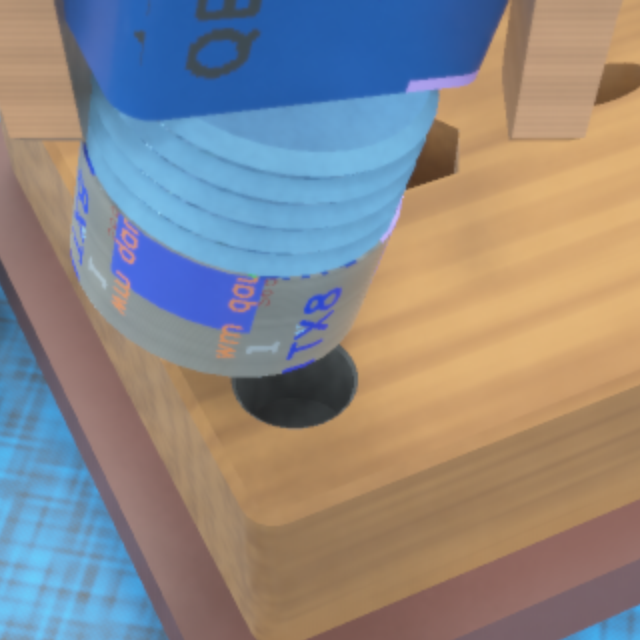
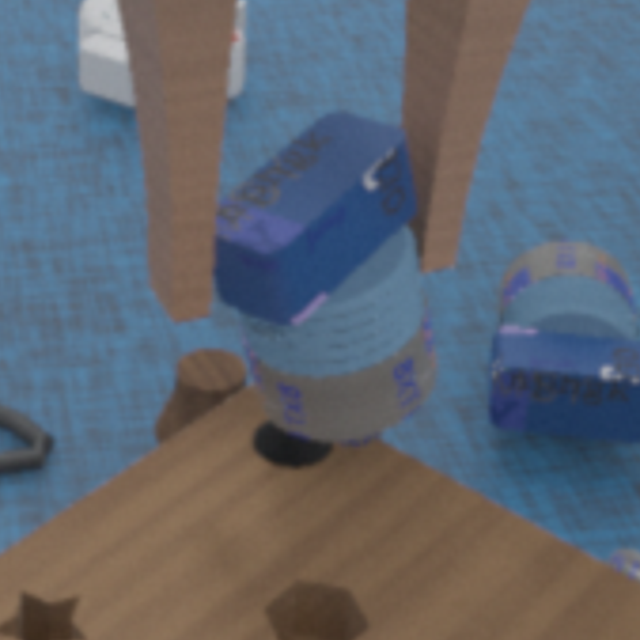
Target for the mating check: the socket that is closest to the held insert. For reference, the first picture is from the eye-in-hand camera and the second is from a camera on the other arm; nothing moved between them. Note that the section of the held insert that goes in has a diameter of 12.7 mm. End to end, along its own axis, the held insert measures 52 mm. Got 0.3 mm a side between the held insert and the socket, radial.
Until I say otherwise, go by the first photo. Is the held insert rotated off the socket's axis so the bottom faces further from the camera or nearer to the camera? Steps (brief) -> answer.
If it were straight, the held insert would be seen about 43° from end-on
It's seen about 42° from end-on
Its upper end leans 43 - 42 = 1° nearer to the camera, so its bottom points further from the camera
So: Further
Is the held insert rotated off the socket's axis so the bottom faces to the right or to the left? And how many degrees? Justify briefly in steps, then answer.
Bottom at (201, 332)
30 mm back along its center line: (257, 112)
If it were straight, that would be at (177, 100)
The difference has a component of 79.9 px to the right
At about 11.17 px/mm, that's 79.9 / 11.17 = 7.2 mm
Its upper end leans asin(7.2 / 30) = 14° that way, so its bottom points to the left
So: Left, 14 deg
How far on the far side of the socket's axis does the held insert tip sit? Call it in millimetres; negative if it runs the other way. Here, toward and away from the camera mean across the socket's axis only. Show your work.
The first photo: bottom at (201, 332), socket at (294, 378)
The second photo: bottom at (357, 425), socket at (292, 441)
Let g be the gap along the axis, d the offset away from the first photo's camera, and s the offset to the right in the first photo
s ≈ -10.0 mm
In the first photo it looks 5.1 mm out along the axis: 0.65 g + 0.76 d + 0.04 s = 5.1
In the second photo it looks 3.6 mm out along the axis: 0.77 g - 0.54 d - 0.33 s = 3.6
Solving: g = 3.4 mm, d = 4.3 mm
So: +4.3
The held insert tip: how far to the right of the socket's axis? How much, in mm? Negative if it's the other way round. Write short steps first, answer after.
Bottom at (201, 332), socket at (294, 378)
Gap along the axis ≈ 3.4 mm
Pushed straight in, it lands at (204, 353)
Its miss has a component of 89.0 px to the left
Scale that way ≈ 8.87 px/mm
Offset = 89.0 / 8.87 = 10.0 mm
So: -10.0
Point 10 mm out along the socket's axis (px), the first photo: (294, 315)
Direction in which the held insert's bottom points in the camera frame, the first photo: [-0.25, 0.47, 0.85]
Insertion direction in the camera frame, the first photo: [-0.01, 0.50, 0.87]
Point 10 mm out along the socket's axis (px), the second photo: (295, 395)
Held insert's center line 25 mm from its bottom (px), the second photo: (333, 314)
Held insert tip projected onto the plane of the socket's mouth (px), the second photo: (355, 440)
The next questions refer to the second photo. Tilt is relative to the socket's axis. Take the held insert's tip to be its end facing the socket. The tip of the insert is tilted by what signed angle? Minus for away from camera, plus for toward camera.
-6°
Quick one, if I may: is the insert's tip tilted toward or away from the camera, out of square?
Away
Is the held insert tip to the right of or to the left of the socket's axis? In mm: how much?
Right, 10.8 mm
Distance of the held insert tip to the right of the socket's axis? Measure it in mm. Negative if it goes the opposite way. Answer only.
+10.8
